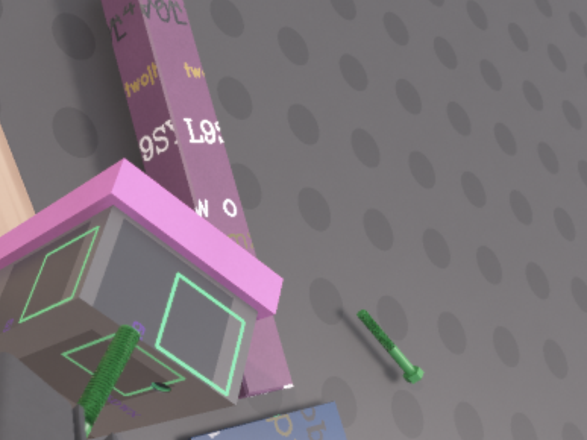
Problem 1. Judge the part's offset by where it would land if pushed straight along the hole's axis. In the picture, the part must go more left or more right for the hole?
More right

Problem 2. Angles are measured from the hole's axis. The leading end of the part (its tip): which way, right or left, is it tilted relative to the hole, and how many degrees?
Right, 9°

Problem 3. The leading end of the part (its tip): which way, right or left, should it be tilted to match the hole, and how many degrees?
Left, 9°

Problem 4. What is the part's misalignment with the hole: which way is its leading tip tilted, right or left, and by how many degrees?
Right, 9 degrees

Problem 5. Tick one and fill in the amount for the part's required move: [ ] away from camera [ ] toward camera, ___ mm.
Away from camera, 36.5 mm

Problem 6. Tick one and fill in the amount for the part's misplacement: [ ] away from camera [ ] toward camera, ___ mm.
Toward camera, 36.5 mm

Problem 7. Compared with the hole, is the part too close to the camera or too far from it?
Too close
